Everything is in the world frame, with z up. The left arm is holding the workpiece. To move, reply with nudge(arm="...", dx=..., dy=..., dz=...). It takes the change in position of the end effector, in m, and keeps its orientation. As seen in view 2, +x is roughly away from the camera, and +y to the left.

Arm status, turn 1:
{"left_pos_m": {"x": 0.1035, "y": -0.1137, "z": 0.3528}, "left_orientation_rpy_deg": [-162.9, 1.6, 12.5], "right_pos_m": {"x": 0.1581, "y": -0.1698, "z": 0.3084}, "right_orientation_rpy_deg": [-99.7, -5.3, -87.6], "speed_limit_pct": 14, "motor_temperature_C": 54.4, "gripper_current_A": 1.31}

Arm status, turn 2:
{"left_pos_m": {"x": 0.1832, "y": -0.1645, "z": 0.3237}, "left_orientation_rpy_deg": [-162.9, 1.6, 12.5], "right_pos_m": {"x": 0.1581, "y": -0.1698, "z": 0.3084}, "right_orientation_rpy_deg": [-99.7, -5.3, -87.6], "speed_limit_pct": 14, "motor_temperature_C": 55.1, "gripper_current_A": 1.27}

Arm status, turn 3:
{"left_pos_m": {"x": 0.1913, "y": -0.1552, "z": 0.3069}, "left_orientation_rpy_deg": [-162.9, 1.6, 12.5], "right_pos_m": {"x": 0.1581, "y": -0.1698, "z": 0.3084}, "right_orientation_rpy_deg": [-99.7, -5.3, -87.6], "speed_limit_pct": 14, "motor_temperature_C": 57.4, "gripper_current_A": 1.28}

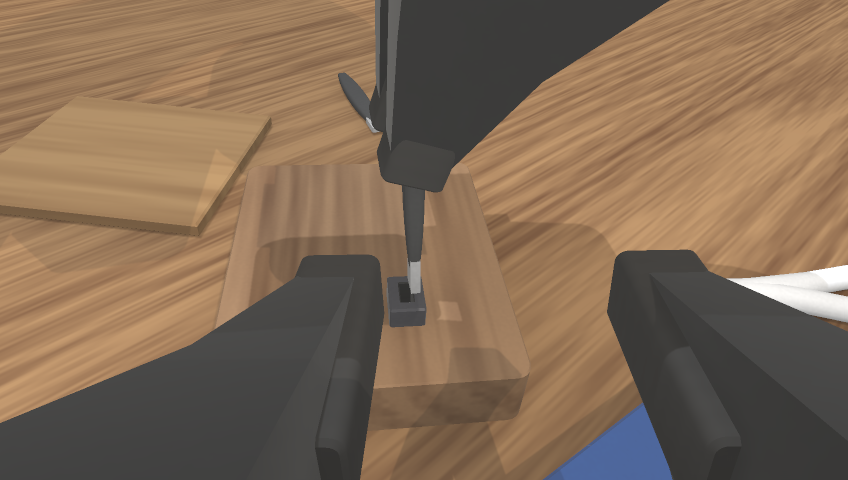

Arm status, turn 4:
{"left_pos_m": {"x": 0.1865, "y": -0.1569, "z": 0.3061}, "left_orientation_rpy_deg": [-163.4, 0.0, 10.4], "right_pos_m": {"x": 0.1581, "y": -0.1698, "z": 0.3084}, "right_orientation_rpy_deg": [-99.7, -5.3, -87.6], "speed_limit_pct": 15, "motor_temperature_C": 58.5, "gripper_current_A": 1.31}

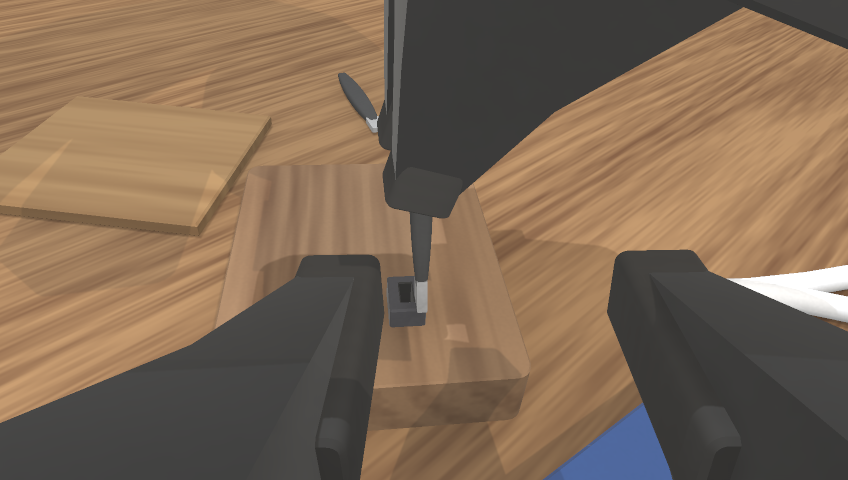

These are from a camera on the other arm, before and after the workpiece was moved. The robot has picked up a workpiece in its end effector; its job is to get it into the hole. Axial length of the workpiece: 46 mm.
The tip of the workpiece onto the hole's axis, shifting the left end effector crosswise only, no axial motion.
nudge(arm="left", dx=0.0037, dy=0.0032, dz=0.0000)
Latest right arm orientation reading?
[-99.7, -5.3, -87.6]
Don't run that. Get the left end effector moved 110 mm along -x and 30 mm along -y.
nudge(arm="left", dx=-0.1100, dy=-0.0300, dz=0.0000)
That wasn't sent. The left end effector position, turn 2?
{"x": 0.1832, "y": -0.1645, "z": 0.3237}
